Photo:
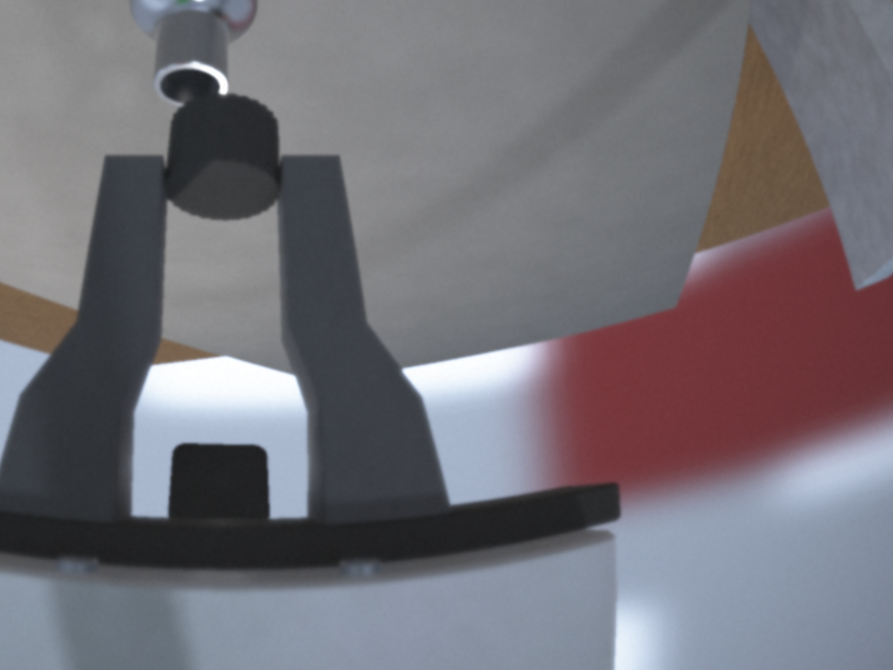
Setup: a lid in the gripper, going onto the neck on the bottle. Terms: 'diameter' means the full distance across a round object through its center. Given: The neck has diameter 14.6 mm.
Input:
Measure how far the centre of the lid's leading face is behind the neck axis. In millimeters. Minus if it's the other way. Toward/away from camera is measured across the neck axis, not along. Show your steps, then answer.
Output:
Leading end at (224, 127), neck at (190, 86)
Gap along the axis ≈ 11.9 mm
Pushed straight on, it lands at (224, 74)
Its miss has a component of 13.0 px toward the viewer
Scale that way ≈ 3.16 px/mm
Offset = 13.0 / 3.16 = 4.1 mm
So: -4.1
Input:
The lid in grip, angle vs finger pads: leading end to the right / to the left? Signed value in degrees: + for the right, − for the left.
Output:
+2
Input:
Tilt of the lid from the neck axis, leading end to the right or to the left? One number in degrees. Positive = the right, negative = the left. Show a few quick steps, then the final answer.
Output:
Leading end at (224, 127)
10 mm back along its center line: (222, 175)
If it were straight, that would be at (224, 177)
The difference has a component of 2.3 px to the left
At about 5.93 px/mm, that's 2.3 / 5.93 = 0.4 mm
Its back end leans asin(0.4 / 10) = 2° that way, so its leading end points to the right
So: +2
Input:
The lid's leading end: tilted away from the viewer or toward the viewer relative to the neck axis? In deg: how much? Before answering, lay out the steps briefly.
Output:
Leading end at (224, 127)
10 mm back along its center line: (222, 175)
If it were straight, that would be at (224, 177)
The difference has a component of 2.2 px toward the viewer
At about 2.82 px/mm, that's 2.2 / 2.82 = 0.8 mm
Its back end leans asin(0.8 / 10) = 5° that way, so its leading end points away from the viewer
So: away, 5°
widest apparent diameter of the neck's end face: 75 px
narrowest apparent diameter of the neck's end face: 44 px
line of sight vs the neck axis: 54°
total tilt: 5°
